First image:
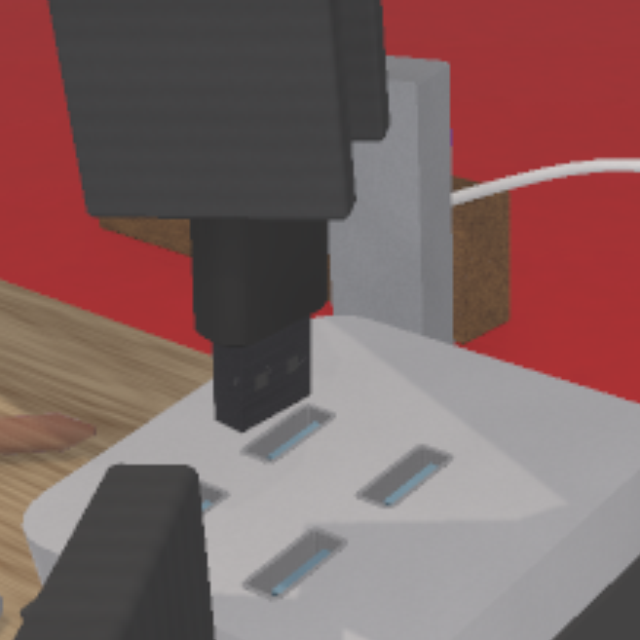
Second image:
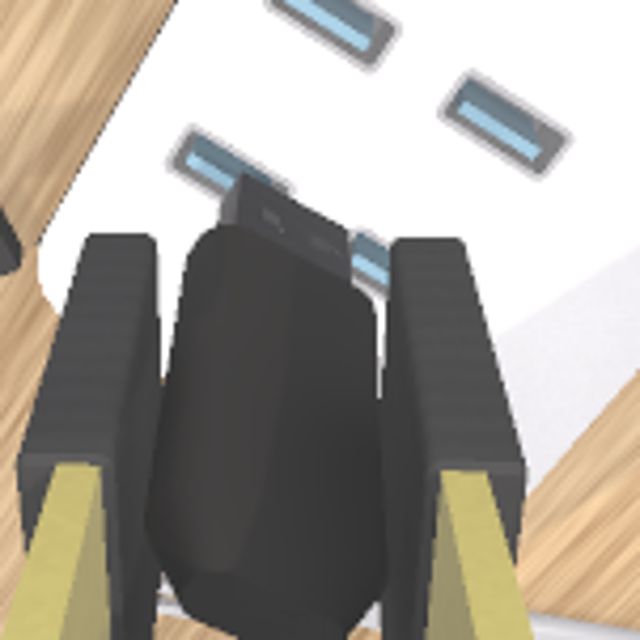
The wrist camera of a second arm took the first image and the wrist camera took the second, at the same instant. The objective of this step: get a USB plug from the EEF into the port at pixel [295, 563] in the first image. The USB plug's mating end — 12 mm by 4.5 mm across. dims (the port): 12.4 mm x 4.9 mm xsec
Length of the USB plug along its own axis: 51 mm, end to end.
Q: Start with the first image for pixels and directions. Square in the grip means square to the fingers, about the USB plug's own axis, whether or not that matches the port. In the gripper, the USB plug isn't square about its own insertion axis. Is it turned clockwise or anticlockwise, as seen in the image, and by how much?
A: clockwise, 30°
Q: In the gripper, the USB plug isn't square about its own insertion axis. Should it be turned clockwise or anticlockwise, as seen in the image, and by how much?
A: anticlockwise, 30°
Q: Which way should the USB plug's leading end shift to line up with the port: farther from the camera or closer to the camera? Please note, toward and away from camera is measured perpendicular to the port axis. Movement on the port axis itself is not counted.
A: Closer
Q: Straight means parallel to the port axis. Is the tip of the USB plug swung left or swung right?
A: It's swung left.
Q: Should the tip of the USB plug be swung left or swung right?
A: It should be swung right.
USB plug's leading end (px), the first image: (263, 408)
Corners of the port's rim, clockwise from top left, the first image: (245, 584), (314, 530), (343, 542), (275, 597)
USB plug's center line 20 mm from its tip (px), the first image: (261, 251)
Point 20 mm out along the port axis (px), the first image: (266, 423)
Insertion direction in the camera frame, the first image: [0.09, 0.76, 0.65]
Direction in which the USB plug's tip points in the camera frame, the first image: [-0.08, 0.77, 0.63]
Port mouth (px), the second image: (229, 177)
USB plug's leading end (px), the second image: (285, 217)
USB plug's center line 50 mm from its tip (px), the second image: (262, 611)
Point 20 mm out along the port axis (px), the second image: (207, 247)
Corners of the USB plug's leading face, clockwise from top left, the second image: (242, 169), (351, 229), (326, 263), (218, 205)
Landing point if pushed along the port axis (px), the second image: (296, 158)
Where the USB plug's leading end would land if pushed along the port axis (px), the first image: (288, 528)
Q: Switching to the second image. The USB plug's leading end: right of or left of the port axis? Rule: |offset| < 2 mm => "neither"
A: Right
